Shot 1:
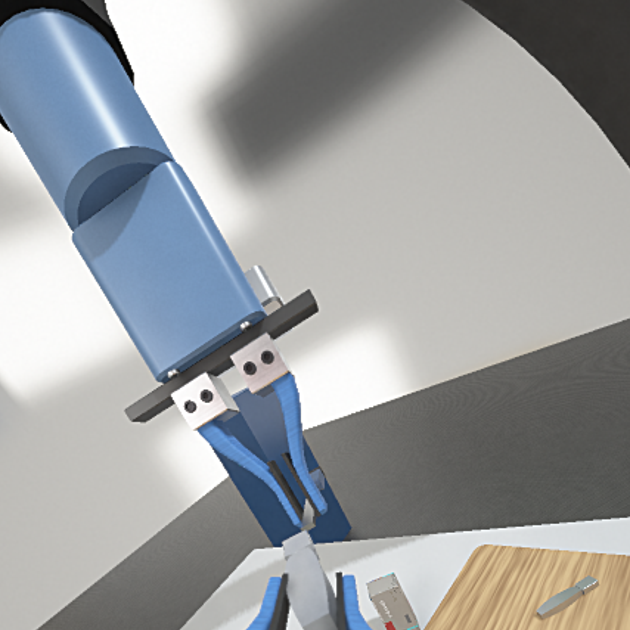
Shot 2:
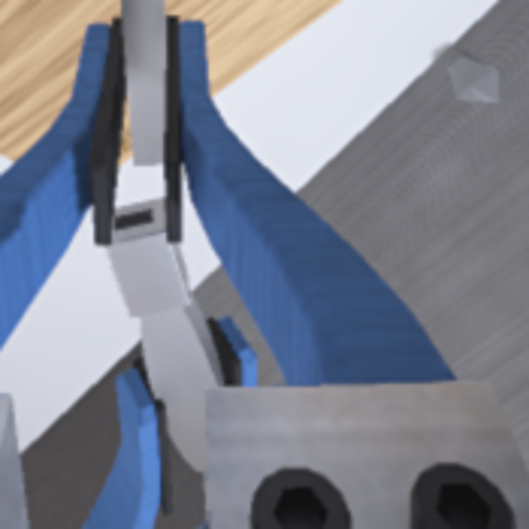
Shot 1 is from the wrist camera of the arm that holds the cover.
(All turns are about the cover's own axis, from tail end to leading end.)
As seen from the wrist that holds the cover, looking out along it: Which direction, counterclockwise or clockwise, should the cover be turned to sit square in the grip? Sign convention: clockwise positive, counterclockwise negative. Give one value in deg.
24
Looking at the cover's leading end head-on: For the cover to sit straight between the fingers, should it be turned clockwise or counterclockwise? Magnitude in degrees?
Counterclockwise, 24°
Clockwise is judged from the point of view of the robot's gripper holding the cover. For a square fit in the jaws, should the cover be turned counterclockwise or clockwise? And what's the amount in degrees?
Clockwise, 24°
